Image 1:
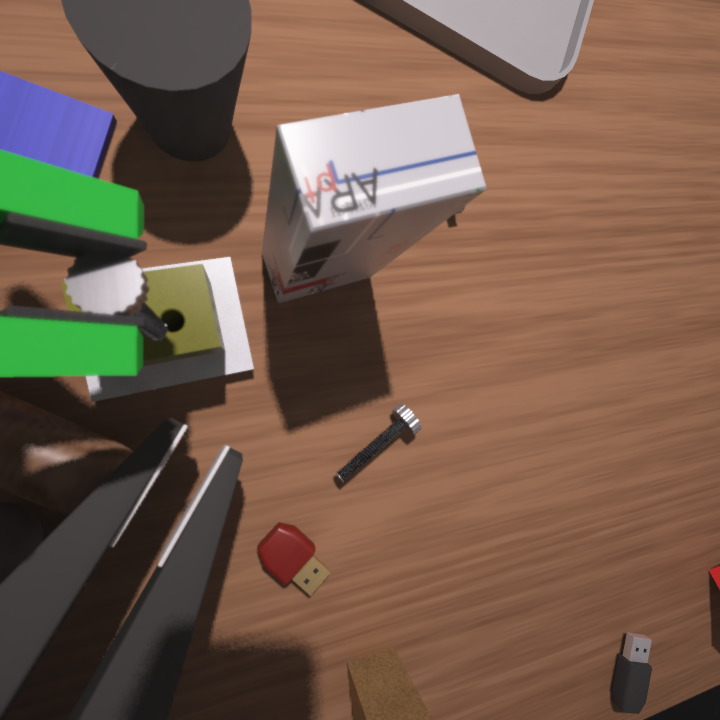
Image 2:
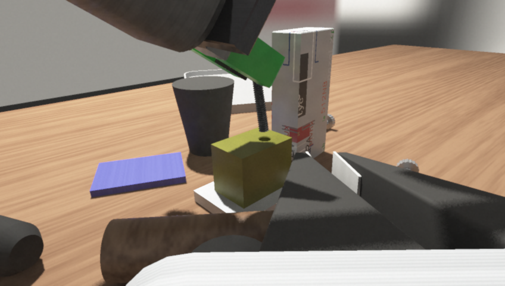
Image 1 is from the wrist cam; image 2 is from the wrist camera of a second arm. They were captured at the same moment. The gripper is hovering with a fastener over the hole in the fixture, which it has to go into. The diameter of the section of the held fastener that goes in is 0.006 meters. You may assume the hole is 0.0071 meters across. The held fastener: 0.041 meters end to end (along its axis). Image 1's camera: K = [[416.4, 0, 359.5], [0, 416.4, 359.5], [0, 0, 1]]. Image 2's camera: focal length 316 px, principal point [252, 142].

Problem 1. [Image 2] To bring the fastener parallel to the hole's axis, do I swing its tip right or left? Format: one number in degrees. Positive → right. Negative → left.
-7.2
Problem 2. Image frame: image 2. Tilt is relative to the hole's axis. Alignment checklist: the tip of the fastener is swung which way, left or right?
right
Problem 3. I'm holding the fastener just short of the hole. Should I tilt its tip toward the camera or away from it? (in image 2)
Away from the camera.
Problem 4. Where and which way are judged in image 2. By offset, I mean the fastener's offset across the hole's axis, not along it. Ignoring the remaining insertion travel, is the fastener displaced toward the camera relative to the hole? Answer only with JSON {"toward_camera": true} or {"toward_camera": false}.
{"toward_camera": true}
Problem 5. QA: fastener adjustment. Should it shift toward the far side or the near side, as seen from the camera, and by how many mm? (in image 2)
Far side, 4.8 mm
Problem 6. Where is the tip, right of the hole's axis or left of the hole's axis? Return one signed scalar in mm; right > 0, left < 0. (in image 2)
-0.4
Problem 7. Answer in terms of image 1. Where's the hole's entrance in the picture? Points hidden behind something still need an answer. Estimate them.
[172, 321]
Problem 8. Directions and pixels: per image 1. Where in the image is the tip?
[157, 330]
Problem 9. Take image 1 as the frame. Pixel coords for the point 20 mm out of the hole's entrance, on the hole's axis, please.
[159, 312]
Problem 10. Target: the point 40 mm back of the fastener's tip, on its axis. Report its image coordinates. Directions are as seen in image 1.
[106, 282]
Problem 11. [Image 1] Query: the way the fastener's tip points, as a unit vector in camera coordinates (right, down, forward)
[-0.21, 0.18, 0.96]
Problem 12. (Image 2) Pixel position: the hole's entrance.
[264, 138]
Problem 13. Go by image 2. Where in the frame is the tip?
[264, 131]
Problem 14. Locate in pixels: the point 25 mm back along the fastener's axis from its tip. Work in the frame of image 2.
[258, 87]
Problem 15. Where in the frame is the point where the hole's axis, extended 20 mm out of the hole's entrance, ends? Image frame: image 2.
[264, 106]
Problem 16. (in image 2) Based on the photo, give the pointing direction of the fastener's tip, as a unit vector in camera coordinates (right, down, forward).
[0.14, 0.94, 0.30]
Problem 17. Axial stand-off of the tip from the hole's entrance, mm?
6.8 mm
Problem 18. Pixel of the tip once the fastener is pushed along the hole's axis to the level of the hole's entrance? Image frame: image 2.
[264, 141]
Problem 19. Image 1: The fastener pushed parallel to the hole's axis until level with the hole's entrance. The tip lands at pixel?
[161, 332]
